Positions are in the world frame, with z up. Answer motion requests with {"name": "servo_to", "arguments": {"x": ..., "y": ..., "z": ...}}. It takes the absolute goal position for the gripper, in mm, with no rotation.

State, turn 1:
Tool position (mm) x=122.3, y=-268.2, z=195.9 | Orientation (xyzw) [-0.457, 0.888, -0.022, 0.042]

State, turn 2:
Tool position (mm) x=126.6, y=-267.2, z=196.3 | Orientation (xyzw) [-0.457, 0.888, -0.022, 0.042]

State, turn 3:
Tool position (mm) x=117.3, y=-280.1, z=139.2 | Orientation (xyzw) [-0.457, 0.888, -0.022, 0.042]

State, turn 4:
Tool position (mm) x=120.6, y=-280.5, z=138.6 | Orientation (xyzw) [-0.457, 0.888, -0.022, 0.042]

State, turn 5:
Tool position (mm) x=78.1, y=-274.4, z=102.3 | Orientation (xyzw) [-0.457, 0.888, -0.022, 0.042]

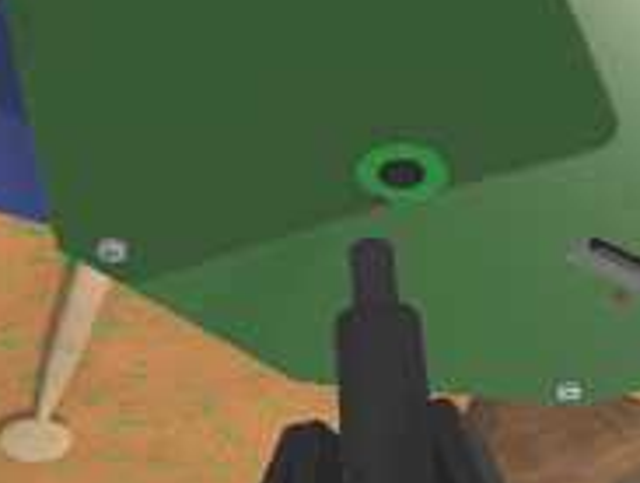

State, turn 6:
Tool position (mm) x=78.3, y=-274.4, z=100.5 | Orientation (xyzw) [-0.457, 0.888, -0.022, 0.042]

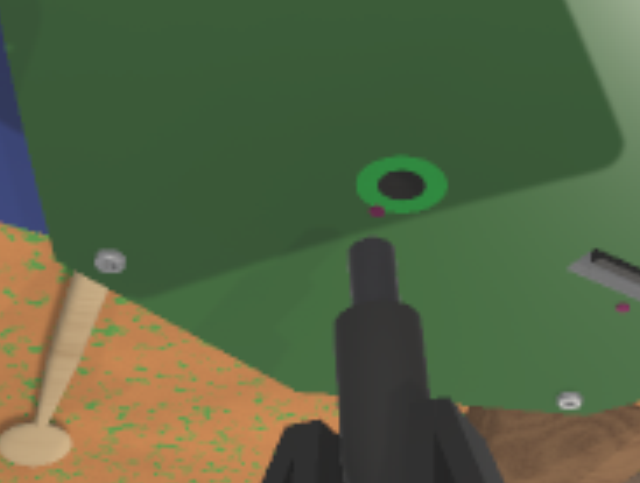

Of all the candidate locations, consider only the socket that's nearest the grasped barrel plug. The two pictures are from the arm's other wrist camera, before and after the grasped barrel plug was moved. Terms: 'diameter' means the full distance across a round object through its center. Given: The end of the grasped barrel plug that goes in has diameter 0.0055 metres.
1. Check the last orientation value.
[-0.457, 0.888, -0.022, 0.042]
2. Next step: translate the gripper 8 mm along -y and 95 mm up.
{"name": "servo_to", "arguments": {"x": 78.3, "y": -282.4, "z": 195.5}}
